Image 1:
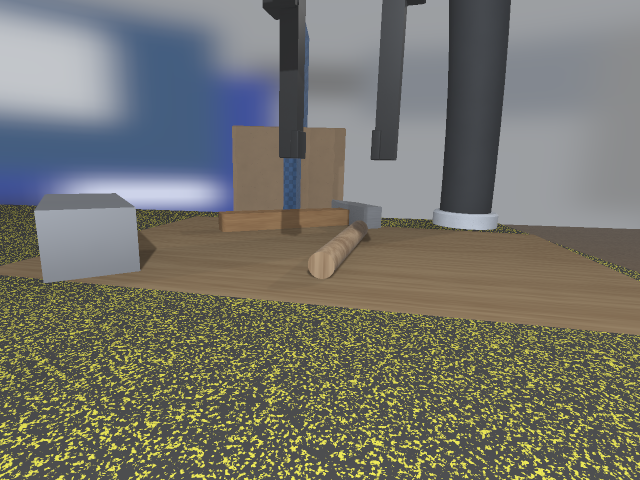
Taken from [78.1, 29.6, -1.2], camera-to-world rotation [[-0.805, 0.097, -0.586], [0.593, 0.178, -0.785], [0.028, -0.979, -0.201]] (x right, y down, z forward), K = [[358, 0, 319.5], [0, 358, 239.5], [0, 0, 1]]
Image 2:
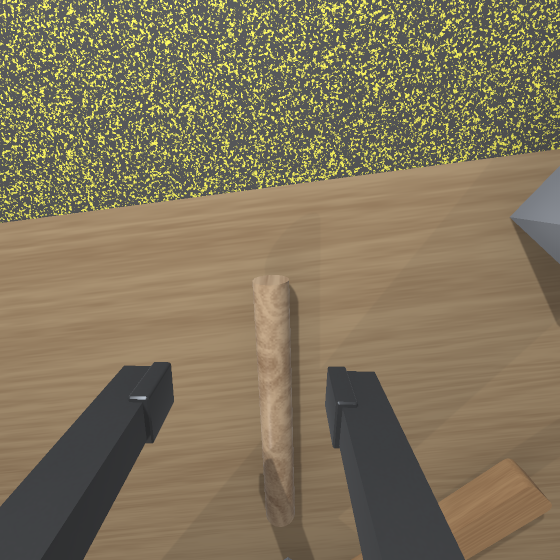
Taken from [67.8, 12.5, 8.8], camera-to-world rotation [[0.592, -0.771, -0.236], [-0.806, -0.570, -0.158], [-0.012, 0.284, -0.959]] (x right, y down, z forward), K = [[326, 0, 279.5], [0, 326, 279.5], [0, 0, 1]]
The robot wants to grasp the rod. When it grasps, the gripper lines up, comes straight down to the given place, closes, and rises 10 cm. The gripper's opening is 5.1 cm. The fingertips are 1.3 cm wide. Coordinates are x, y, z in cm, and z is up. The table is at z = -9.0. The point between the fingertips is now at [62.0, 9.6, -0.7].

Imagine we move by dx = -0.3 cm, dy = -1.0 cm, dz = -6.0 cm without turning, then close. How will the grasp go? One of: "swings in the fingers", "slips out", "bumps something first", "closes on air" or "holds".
closes on air
